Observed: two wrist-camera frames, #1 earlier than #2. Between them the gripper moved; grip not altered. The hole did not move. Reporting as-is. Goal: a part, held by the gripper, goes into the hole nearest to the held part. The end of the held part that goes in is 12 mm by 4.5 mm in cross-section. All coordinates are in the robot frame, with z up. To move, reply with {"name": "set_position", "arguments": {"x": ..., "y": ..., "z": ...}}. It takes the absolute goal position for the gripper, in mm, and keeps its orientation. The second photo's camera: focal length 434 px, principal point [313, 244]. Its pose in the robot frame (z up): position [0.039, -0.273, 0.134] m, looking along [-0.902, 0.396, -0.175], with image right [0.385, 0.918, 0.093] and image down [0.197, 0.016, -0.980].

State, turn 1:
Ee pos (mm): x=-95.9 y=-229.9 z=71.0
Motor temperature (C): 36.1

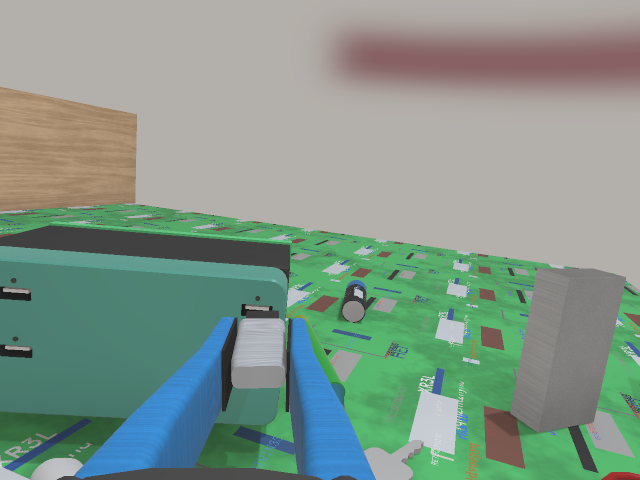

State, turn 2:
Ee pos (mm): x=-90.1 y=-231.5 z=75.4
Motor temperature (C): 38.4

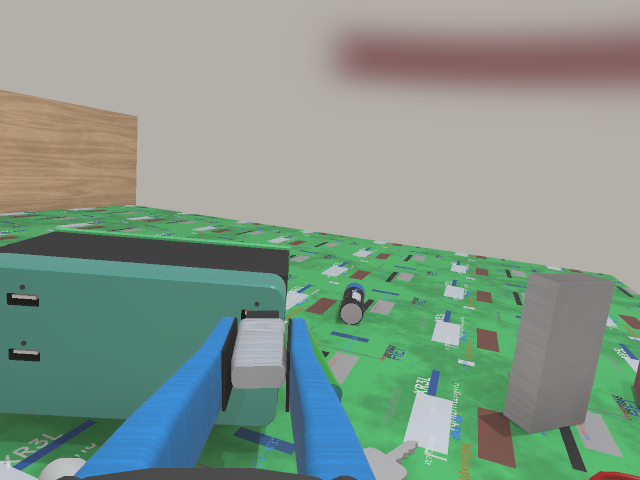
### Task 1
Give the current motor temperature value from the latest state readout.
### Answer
38.4 C
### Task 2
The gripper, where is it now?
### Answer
x=-90.1 y=-231.5 z=75.4
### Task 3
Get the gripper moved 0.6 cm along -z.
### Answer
{"name": "set_position", "arguments": {"x": -90.1, "y": -231.5, "z": 69.4}}
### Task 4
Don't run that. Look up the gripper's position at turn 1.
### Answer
x=-95.9 y=-229.9 z=71.0
